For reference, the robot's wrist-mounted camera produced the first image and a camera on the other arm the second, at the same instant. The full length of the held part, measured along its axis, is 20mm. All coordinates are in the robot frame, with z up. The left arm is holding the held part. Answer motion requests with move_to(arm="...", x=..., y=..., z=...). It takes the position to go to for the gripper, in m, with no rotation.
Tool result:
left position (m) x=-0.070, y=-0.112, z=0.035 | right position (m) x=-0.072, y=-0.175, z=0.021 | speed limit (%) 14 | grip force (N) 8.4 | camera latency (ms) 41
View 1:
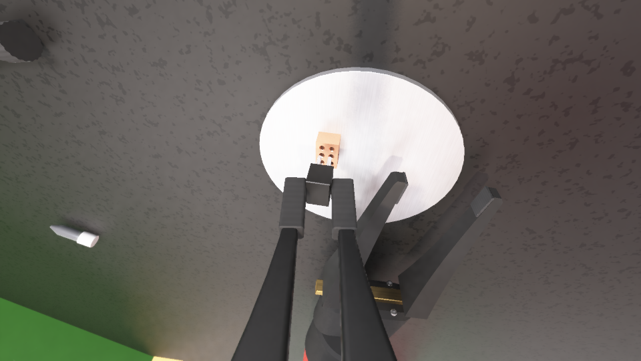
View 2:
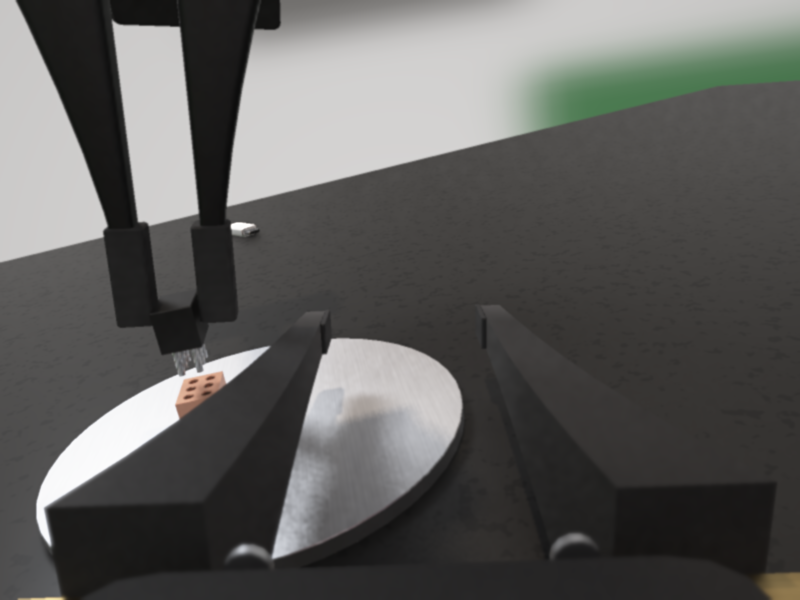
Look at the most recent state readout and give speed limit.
14%
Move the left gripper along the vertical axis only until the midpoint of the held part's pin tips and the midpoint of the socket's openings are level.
move_to(arm="left", x=-0.070, y=-0.112, z=0.028)
